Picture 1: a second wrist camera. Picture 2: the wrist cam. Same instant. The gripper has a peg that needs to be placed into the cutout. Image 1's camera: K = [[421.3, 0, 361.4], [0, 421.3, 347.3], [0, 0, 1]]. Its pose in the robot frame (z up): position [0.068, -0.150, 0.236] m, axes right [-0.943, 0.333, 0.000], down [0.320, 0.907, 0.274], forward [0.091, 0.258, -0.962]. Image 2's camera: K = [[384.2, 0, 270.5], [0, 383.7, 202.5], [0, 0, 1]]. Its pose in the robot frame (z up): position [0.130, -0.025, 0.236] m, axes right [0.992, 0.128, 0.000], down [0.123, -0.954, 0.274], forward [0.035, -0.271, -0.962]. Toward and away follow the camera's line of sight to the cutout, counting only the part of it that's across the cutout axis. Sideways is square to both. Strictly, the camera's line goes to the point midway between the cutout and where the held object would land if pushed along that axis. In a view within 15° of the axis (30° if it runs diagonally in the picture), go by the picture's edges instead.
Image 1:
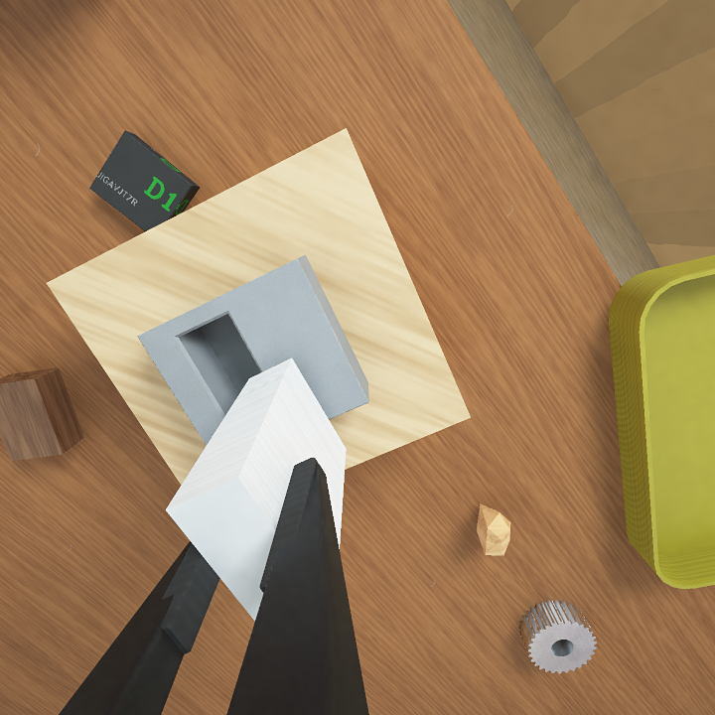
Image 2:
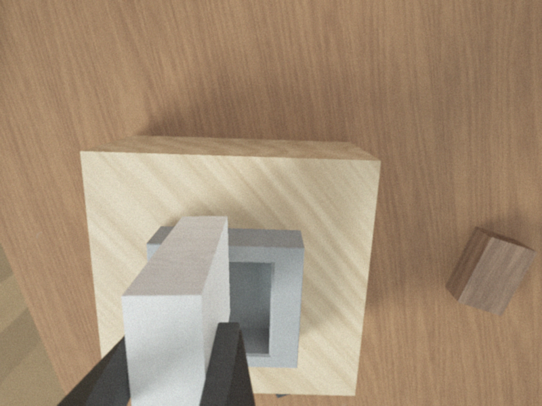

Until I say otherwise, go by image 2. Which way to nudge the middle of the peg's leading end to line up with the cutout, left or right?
right
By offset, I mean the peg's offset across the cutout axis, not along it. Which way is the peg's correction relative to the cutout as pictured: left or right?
Right
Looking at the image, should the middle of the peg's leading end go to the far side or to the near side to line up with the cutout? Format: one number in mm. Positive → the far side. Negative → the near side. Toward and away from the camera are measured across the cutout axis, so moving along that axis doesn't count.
18.4
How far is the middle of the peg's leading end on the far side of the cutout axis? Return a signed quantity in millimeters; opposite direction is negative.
-18.4
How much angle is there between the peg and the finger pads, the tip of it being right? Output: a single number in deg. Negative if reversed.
-1
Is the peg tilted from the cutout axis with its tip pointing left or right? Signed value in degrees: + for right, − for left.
-1
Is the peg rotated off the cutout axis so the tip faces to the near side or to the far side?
far side
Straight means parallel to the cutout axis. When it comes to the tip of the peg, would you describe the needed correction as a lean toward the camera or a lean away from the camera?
Toward
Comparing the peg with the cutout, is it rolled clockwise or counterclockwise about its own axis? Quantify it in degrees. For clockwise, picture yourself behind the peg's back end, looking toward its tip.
counterclockwise, 2°
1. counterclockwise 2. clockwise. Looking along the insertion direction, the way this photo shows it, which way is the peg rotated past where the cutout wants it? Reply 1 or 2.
1
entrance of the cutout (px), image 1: [233, 379]
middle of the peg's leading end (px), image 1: [299, 414]
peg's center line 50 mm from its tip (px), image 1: [272, 506]
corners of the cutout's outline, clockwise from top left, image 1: [177, 338], [227, 314], [286, 418], [238, 439]
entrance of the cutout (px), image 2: [246, 310]
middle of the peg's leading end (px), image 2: [206, 265]
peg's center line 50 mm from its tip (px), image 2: [182, 333]
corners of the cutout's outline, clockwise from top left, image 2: [222, 262], [272, 263], [269, 355], [222, 354]
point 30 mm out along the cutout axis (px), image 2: [241, 356]
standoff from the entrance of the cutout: 2.6 mm
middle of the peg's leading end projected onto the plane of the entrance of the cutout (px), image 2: [207, 262]
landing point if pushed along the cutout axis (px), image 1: [300, 411]
